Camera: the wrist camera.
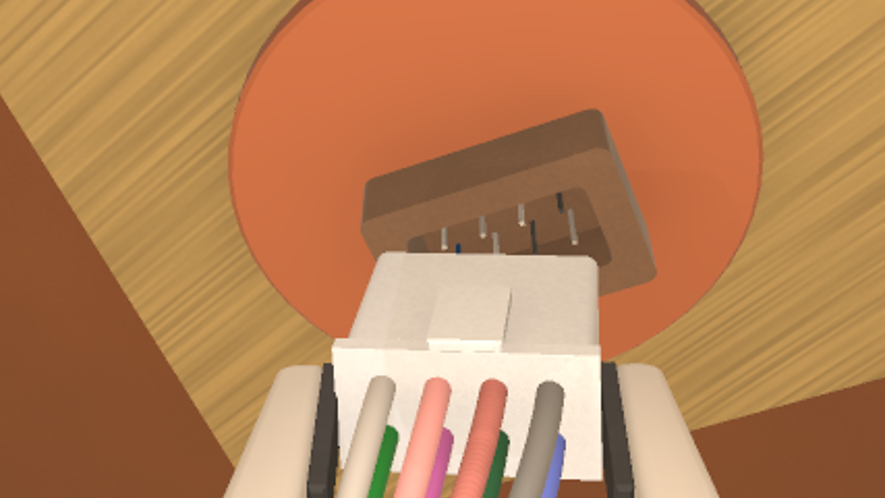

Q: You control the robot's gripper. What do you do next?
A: Tilt the gripped plug's tail end 7 degrees right and 11 degrees away from the camera, pivoting on its leading end. Roll it 18 degrees counterclockwise, as seen from its tail end. Shift the gripped plug 3.3 mm right and 11.9 mm away from the camera. Then guide it straight in.
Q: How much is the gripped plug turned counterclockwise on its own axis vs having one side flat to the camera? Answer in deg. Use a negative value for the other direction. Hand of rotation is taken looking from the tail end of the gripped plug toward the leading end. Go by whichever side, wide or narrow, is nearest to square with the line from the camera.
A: +12
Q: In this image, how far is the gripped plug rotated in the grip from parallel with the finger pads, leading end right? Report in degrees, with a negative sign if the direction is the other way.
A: +7
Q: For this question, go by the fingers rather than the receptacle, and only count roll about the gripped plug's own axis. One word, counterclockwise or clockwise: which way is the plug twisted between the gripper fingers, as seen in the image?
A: counterclockwise
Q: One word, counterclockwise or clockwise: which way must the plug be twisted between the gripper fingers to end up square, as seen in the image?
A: clockwise
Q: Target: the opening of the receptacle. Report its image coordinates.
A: [509, 251]
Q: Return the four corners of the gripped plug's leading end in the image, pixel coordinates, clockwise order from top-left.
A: [377, 250], [597, 255], [599, 362], [384, 355]
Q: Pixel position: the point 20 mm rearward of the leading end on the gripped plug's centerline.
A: [469, 399]
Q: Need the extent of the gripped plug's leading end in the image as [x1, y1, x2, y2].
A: [377, 250, 599, 362]
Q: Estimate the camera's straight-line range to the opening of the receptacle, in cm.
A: 19.5 cm
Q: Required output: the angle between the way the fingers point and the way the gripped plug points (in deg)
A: 12 degrees
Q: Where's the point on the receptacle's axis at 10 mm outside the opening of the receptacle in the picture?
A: [513, 297]
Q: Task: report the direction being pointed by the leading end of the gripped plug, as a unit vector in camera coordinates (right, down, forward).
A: [0.13, -0.27, 0.95]
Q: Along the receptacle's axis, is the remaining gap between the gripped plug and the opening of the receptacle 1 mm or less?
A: No
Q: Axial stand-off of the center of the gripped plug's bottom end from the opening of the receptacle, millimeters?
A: 25.3 mm
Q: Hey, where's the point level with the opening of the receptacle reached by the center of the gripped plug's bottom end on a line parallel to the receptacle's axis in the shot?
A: [483, 185]
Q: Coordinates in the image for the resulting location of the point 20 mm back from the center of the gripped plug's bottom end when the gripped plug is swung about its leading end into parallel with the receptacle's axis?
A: [493, 429]
